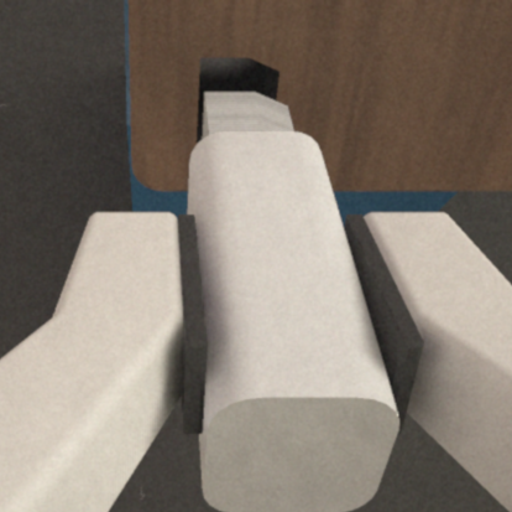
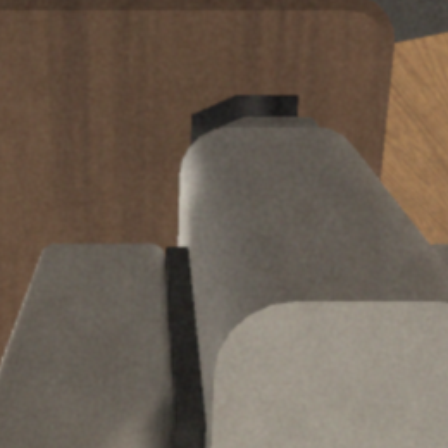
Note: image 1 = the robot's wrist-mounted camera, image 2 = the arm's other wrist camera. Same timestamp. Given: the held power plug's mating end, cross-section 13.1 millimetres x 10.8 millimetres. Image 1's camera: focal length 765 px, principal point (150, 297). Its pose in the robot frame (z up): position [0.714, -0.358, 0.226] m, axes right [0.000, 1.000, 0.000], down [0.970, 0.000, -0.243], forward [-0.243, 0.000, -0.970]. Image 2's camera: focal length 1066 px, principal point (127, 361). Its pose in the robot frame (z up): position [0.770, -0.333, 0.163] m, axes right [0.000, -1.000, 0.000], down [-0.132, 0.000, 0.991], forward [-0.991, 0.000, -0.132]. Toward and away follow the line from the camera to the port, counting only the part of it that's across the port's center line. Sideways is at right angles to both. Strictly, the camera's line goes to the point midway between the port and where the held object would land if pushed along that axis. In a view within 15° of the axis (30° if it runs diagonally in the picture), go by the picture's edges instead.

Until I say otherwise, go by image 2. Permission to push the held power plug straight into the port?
Yes. It's lined up and straight, so guide it straight in.
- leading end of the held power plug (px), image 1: (242, 136)
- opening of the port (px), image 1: (237, 101)
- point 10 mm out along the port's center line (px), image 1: (243, 139)
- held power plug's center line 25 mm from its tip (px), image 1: (262, 256)
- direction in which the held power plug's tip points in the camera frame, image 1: [0.00, -0.68, 0.73]
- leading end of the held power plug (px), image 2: (251, 182)
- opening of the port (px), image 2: (242, 158)
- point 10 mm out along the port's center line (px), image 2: (252, 184)
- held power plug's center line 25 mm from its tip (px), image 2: (285, 271)
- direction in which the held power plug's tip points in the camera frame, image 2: [0.00, -0.43, 0.90]
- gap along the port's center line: 0.0093 m
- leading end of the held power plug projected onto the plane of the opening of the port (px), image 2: (242, 158)
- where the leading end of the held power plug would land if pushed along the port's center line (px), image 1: (237, 101)
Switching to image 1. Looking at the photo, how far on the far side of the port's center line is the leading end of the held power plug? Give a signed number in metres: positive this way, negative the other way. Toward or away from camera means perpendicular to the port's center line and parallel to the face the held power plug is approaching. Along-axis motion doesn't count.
0.0000
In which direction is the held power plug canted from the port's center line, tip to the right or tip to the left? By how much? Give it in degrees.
0°
